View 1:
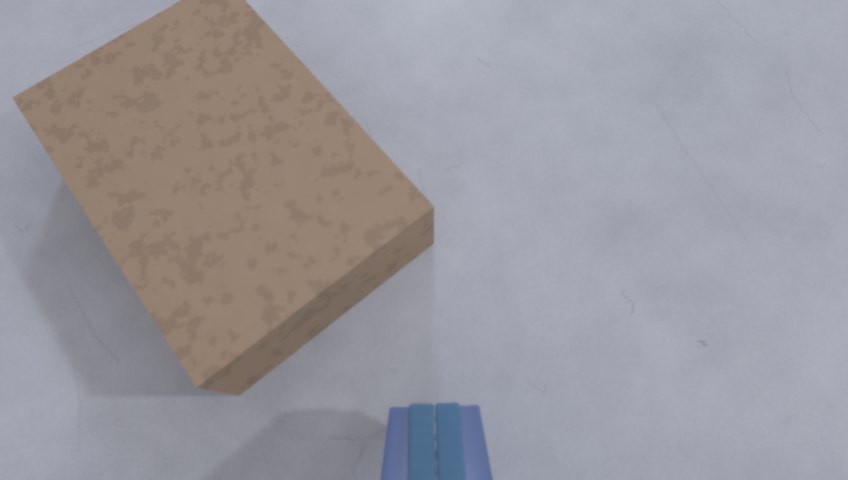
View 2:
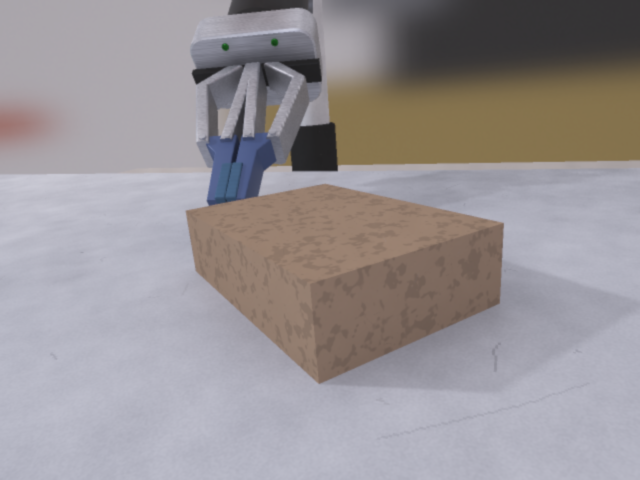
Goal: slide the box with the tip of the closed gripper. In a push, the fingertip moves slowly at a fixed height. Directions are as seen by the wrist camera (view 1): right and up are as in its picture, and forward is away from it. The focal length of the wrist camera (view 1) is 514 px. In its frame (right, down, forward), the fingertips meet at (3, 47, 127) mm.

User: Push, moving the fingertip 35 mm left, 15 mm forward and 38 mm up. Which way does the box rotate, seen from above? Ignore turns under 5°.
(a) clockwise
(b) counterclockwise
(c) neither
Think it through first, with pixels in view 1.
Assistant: The push goes from (435, 431) to (308, 272).
In view 1, it goes mostly up.
The center of mass is at (230, 173).
The push's line passes through the center of mass.
Pushing up, through the center of mass, slides it with almost no turn.
Answer: c

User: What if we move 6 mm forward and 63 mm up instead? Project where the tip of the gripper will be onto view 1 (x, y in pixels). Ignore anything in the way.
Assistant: (434, 178)

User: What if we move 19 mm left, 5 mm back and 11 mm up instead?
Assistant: (355, 394)

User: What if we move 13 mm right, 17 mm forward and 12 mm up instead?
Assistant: (479, 366)
